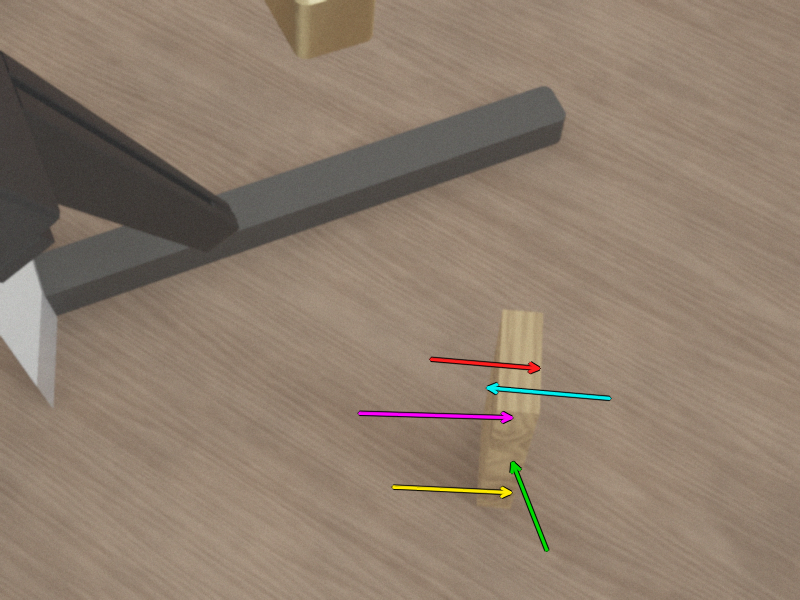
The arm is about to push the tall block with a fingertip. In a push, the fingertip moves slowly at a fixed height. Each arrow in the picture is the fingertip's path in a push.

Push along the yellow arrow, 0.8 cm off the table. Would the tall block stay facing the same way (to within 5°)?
No

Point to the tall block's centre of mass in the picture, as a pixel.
(506, 418)
